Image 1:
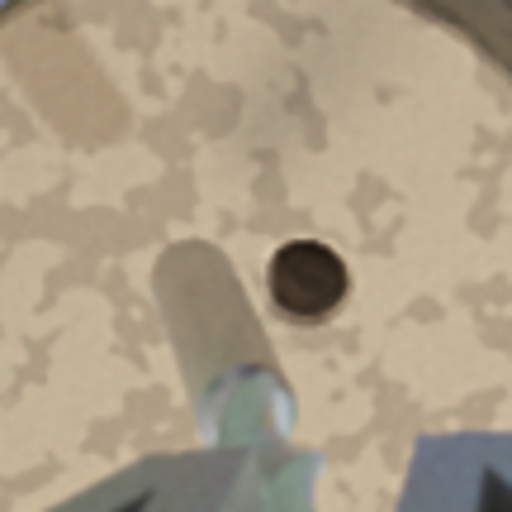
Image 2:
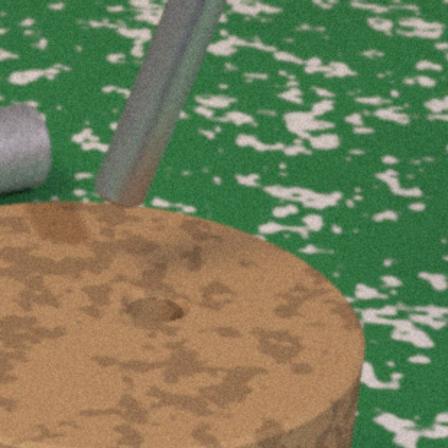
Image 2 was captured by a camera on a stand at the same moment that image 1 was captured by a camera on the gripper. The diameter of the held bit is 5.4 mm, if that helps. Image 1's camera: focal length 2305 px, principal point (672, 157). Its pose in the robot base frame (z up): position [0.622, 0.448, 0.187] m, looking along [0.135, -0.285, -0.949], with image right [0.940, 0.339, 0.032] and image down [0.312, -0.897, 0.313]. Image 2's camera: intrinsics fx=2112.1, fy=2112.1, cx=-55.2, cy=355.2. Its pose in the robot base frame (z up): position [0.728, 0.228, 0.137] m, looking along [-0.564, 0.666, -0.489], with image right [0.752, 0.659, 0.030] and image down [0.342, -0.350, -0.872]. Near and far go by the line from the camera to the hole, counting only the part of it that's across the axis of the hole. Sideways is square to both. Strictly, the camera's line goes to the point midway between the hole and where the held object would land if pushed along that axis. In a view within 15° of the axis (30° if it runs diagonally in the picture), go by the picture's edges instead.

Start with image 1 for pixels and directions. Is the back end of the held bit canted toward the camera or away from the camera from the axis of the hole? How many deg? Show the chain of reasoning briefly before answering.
Leading end at (191, 276)
30 mm back along its center line: (251, 421)
If it were straight, that would be at (96, 486)
The difference has a component of 102.8 px toward the camera
At about 17.43 px/mm, that's 102.8 / 17.43 = 5.9 mm
Its back end leans asin(5.9 / 30) = 11° that way, so its leading end points away from the camera
Answer: 11° toward

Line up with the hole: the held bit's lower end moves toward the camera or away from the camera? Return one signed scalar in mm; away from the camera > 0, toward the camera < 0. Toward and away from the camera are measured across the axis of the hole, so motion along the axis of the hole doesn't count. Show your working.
Image 1: leading end at (191, 276), hole at (305, 280)
Image 2: leading end at (116, 197), hole at (155, 305)
Let g be the gap along the axis, d the offset away from image 1's camera, and s the offset to the right in image 1
s ≈ -7.1 mm
In image 1 it looks 2.0 mm out along the axis: 0.38 g + 0.92 d + 0.05 s = 2.0
In image 2 it looks 10.7 mm out along the axis: 0.89 g - 0.37 d - 0.28 s = 10.7
Solving: g = 9.3 mm, d = -1.3 mm
Answer: 1.3

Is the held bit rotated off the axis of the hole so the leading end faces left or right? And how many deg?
12° left
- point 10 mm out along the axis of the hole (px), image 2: (163, 216)
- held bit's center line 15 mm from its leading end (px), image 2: (170, 65)
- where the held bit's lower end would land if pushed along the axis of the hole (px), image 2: (110, 278)
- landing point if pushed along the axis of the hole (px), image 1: (214, 227)
